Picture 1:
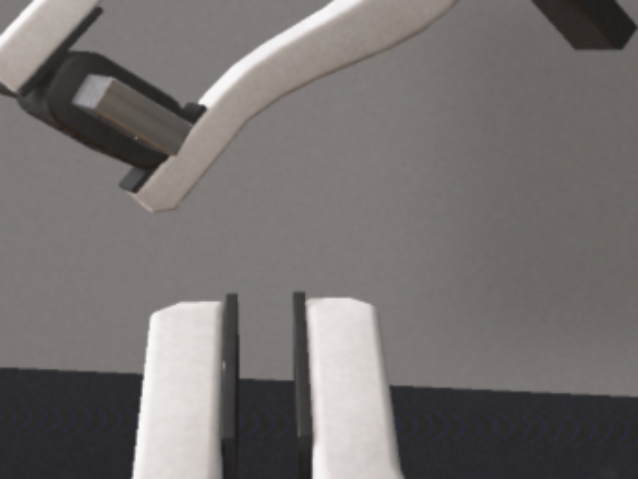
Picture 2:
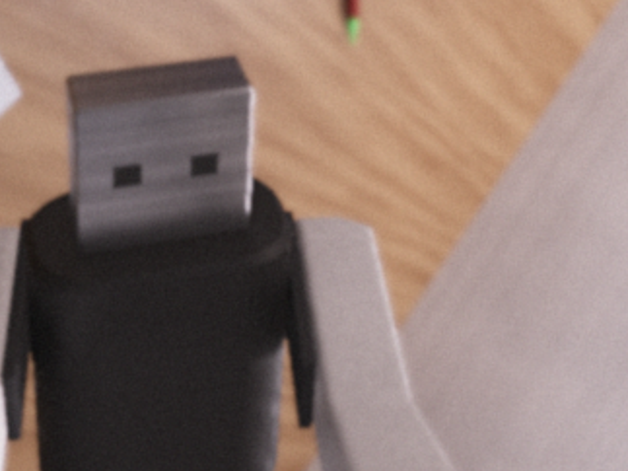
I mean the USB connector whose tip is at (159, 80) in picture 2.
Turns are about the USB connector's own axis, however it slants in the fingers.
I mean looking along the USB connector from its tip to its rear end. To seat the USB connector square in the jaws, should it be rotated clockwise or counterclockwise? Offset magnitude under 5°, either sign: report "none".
clockwise
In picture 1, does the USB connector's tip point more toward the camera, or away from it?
toward
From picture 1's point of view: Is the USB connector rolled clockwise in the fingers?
no
